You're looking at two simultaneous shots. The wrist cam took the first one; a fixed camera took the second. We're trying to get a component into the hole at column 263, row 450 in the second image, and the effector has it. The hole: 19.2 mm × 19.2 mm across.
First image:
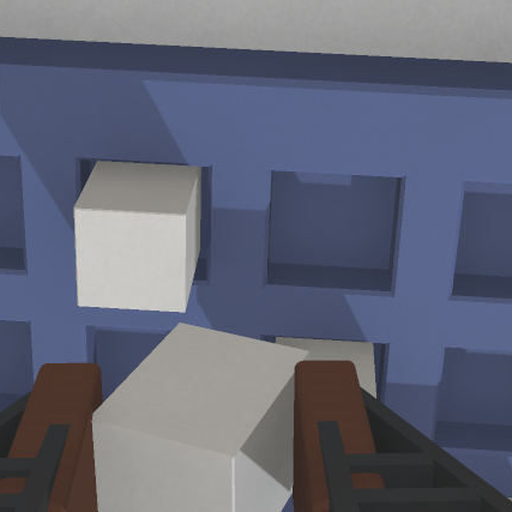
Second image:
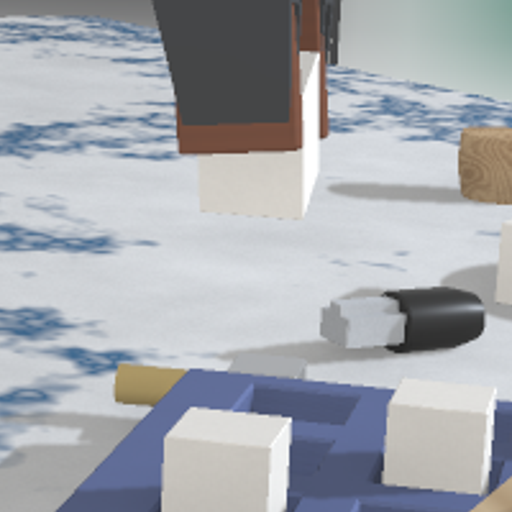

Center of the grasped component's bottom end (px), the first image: (244, 395)
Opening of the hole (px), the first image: (332, 234)
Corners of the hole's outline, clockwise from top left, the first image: (271, 171), (401, 179), (390, 293), (266, 286)
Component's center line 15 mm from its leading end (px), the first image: (185, 472)
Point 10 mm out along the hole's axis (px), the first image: (332, 265)
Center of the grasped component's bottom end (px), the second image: (260, 191)
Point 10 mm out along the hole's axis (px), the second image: (267, 391)
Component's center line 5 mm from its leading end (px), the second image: (259, 162)
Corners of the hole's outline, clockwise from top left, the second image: (219, 428), (332, 440), (311, 475), (192, 462)
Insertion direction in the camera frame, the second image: [-0.07, 0.97, 0.23]
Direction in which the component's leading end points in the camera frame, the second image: [-0.03, 0.84, 0.54]
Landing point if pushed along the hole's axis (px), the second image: (245, 469)
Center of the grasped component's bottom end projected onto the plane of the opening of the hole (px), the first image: (265, 224)
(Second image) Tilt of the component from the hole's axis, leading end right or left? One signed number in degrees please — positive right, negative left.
3
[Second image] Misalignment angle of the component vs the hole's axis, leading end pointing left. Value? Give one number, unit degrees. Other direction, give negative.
-3
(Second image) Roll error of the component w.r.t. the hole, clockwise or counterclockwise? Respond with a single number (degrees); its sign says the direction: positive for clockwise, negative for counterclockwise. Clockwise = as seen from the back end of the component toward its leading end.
-2
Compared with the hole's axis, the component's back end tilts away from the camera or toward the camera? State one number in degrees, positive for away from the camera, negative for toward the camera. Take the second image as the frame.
-19
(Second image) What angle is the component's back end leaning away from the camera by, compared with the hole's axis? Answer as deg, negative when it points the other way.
-19
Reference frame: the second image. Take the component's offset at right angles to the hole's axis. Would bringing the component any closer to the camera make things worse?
Yes
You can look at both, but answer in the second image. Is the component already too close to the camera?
Yes
